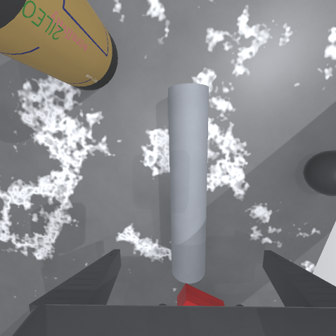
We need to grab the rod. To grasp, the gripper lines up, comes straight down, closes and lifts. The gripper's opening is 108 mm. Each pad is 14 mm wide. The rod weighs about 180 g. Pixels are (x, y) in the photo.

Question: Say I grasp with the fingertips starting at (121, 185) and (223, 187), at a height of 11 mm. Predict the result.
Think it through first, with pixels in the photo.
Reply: Way in: clear.
The fingers overlap it by 26 mm from their tips.
Width at the pads: 36 mm
Once gripped, the pads press on it head-on.
Weight: about 180 g
Center of mass: (188, 188), 0 mm horizontally from the middle of where it's gripped
The pads can hold that.
Answer: It's held firmly, and lifts cleanly.
